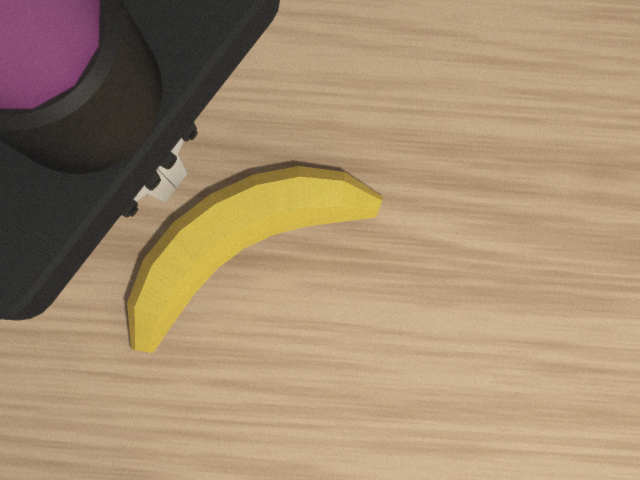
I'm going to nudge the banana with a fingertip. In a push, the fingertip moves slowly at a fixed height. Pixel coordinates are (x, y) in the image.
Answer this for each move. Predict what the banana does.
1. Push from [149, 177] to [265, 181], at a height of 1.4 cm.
It slides, and turns clockwise by about 15° (seen from above).
